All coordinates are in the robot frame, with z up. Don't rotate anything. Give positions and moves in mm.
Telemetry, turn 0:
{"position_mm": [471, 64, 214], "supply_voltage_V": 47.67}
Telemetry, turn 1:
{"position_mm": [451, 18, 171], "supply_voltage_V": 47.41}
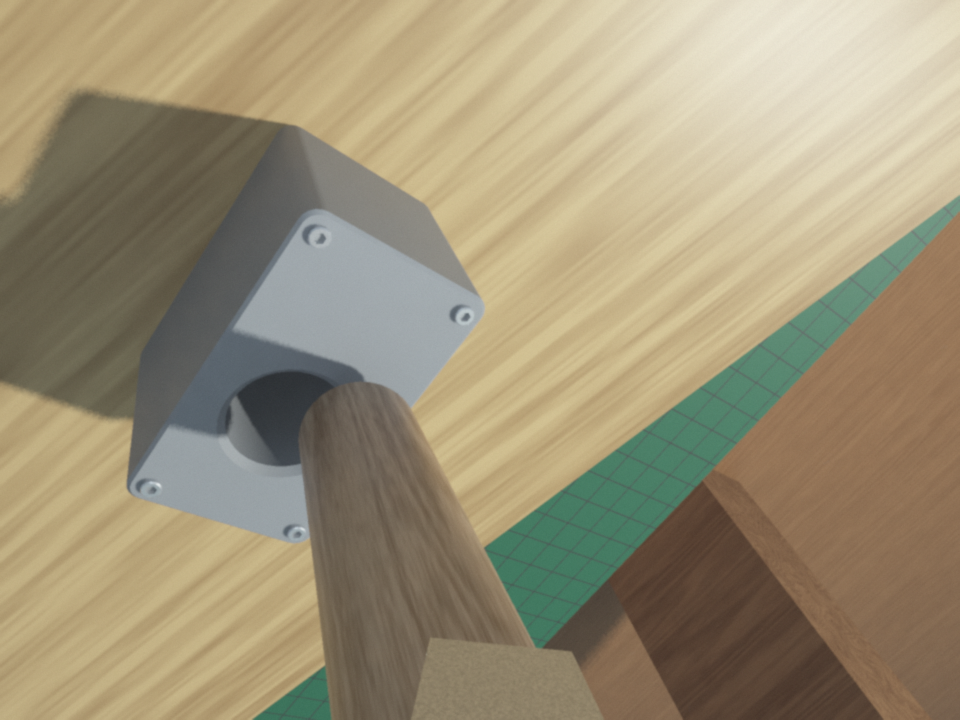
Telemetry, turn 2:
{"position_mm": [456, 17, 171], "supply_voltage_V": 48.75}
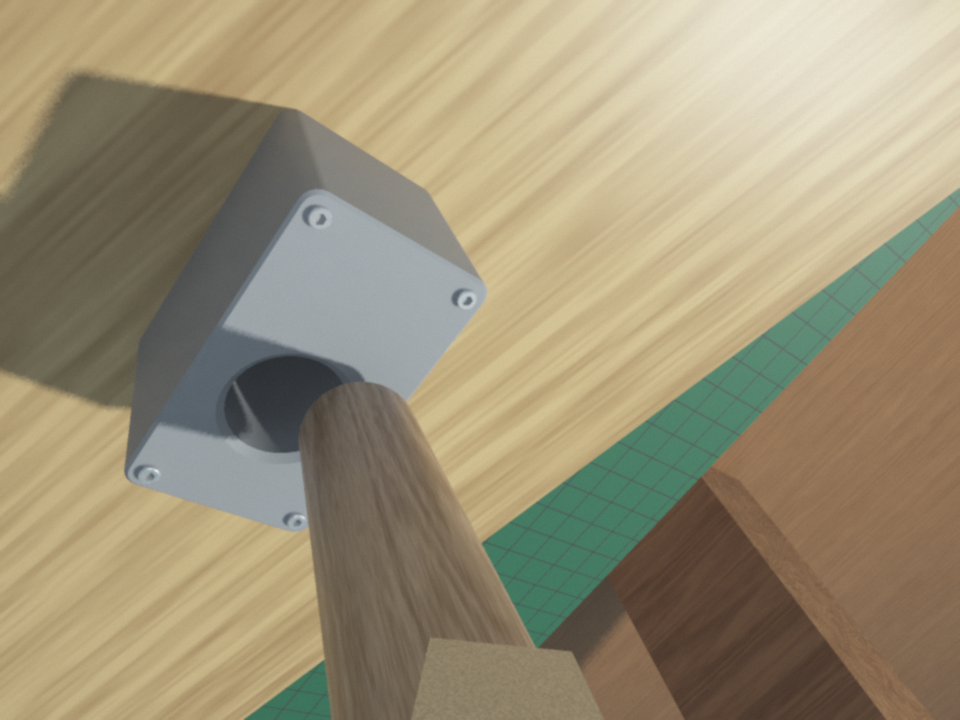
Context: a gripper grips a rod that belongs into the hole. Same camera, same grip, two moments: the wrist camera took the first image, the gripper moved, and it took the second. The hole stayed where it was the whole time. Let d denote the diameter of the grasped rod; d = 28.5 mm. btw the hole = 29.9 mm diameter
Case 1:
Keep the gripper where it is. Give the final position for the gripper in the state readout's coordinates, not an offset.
[456, 17, 171]
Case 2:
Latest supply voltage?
48.75 V
